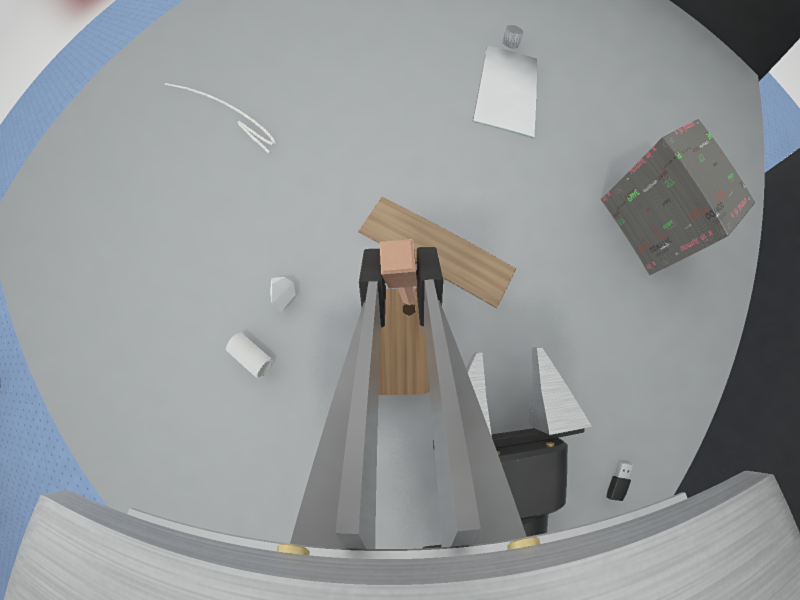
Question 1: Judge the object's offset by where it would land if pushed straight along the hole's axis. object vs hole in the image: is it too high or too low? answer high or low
high

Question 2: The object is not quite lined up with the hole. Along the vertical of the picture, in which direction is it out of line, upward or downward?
Upward

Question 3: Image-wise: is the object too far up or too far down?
Too far up

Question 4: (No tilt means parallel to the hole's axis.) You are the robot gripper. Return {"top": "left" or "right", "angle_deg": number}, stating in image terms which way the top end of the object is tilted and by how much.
{"top": "left", "angle_deg": 4}

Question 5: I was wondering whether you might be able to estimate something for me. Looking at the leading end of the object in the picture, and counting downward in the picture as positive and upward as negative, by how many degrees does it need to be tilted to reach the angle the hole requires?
+3°

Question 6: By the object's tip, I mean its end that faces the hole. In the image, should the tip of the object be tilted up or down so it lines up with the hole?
down
